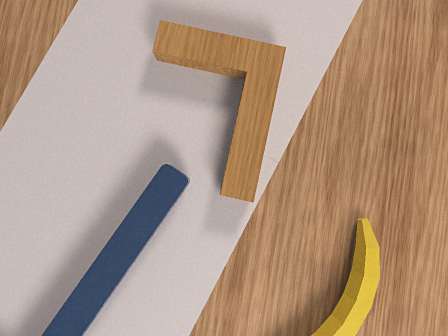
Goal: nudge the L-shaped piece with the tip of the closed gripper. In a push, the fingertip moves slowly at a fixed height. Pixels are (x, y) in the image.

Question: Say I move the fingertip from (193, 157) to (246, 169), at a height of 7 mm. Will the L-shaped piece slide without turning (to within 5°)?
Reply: No
